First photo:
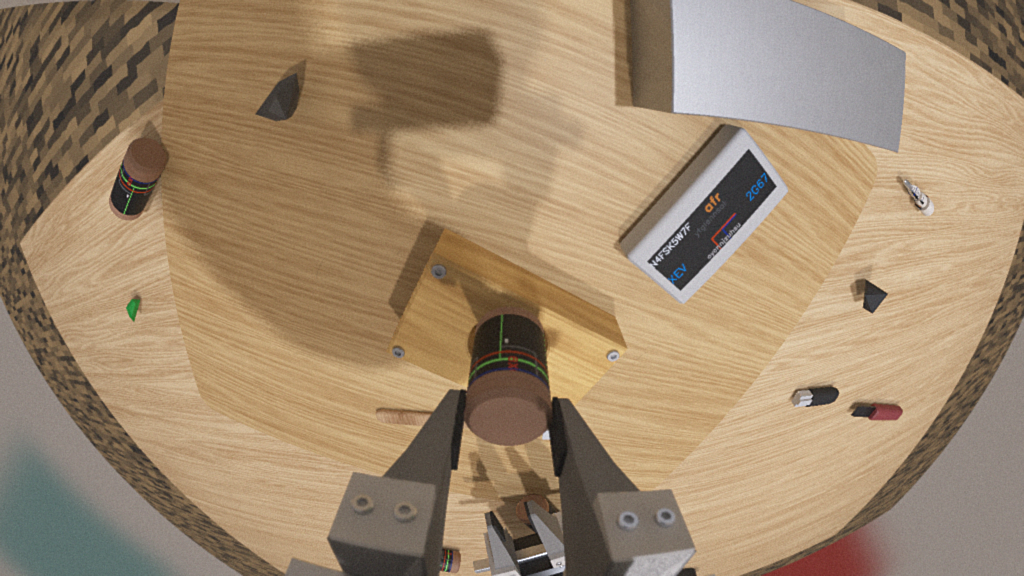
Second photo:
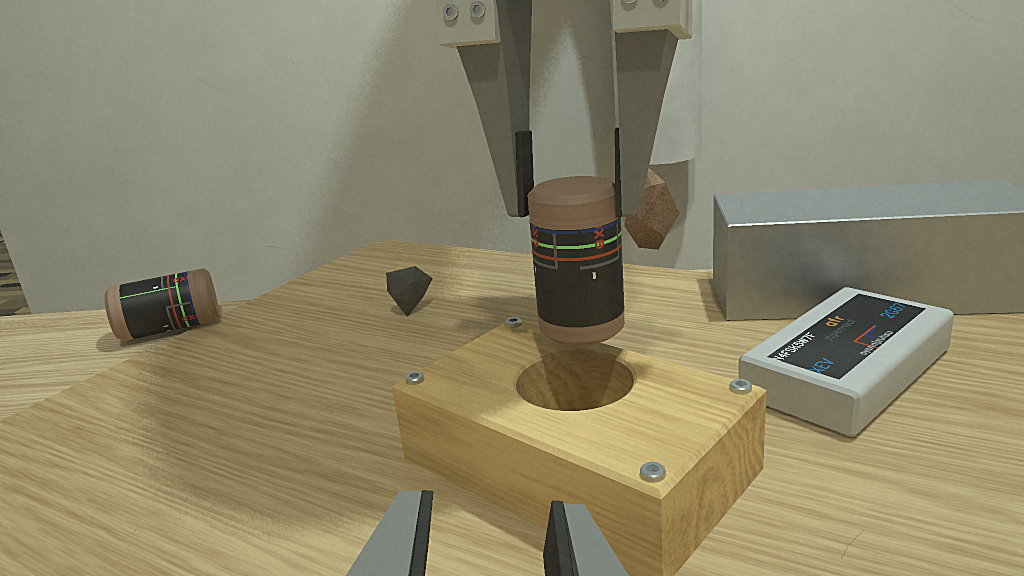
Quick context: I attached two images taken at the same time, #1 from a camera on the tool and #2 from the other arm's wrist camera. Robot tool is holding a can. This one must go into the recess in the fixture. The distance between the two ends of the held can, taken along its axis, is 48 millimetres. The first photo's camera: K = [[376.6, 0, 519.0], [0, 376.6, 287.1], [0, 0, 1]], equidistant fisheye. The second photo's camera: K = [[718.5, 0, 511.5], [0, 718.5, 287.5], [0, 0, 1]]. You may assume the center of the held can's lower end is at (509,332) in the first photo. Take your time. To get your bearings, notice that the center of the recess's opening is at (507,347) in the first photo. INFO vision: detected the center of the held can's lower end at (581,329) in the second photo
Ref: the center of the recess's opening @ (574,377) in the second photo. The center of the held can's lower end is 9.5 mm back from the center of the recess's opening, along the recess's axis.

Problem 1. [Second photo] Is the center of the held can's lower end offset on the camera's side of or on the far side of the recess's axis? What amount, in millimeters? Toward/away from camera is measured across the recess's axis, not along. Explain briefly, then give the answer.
The second photo: leading end at (581,329), recess at (574,377)
The first photo: leading end at (509,332), recess at (507,347)
Let g be the gap along the axis, d the offset away from the second photo's camera, and s the offset to the right in the second photo
s ≈ 3.5 mm
In the second photo it looks 15.7 mm out along the axis: 0.87 g + 0.49 d = 15.7
In the first photo it looks -6.2 mm out along the axis: 0.63 g - 0.77 d - 0.14 s = -6.2
Solving: g = 9.5 mm, d = 15.2 mm
Final answer: Far side, 15.2 mm
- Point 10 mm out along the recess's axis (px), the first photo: (507,361)
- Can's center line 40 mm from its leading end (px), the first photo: (508,404)
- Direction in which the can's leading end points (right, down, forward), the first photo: [-0.01, -0.49, 0.87]
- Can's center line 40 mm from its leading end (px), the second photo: (574,211)
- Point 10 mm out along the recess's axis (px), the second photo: (572,349)
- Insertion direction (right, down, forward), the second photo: [0.09, 0.92, 0.37]
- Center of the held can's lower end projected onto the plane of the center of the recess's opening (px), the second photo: (583,354)
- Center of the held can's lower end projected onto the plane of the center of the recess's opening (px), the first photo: (510,319)
